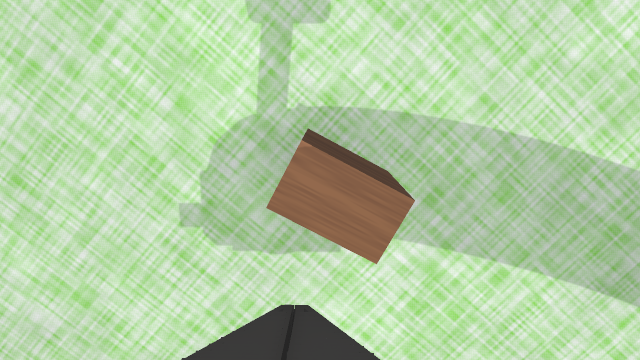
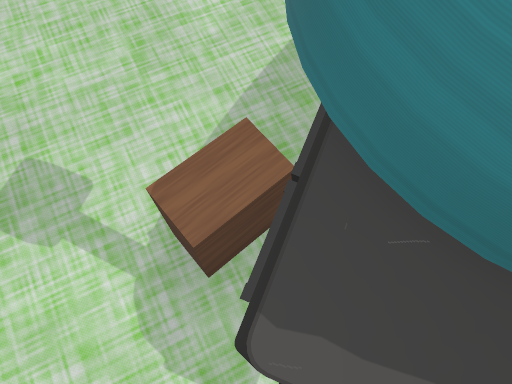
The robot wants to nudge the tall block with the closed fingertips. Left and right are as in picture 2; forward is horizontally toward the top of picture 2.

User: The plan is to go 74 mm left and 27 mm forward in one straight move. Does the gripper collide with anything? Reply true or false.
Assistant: false
